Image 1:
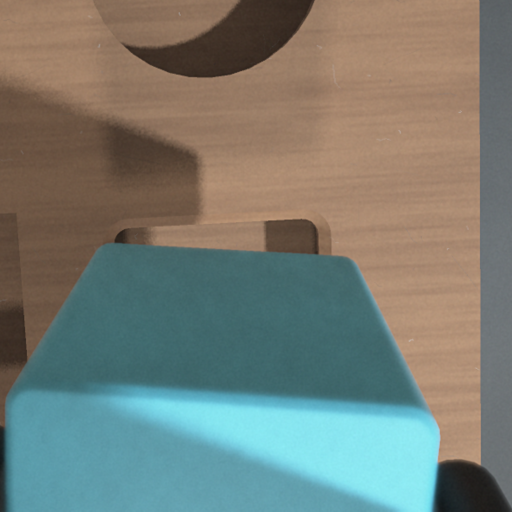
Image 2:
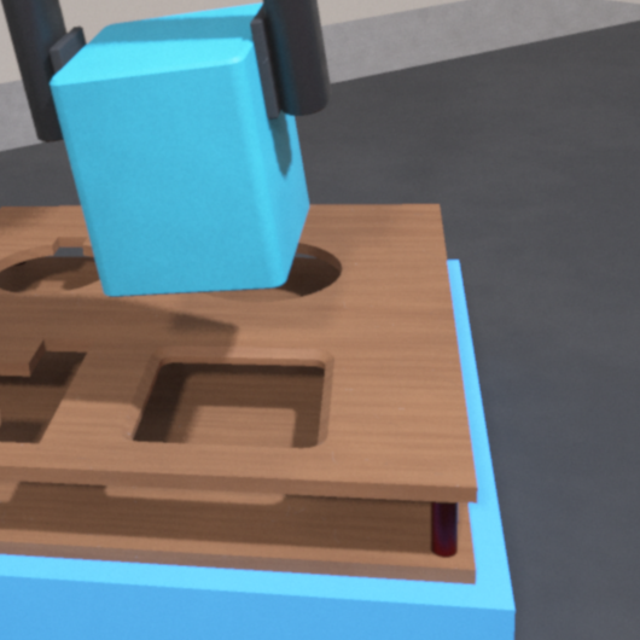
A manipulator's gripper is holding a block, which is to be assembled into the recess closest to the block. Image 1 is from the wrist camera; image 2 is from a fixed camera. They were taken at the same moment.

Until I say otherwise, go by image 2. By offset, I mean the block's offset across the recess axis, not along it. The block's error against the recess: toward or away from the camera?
Away
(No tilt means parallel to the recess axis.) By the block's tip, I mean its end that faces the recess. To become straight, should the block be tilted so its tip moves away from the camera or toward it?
It should be tilted so its tip moves toward the camera.
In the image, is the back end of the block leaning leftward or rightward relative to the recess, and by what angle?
Leftward, 7°
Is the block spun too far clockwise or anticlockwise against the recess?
clockwise
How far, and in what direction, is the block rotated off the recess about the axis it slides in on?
5 degrees clockwise
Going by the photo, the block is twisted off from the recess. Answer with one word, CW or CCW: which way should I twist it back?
CCW
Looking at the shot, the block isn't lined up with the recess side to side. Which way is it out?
Left
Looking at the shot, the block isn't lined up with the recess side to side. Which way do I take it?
Right
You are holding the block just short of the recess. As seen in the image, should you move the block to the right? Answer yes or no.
Yes
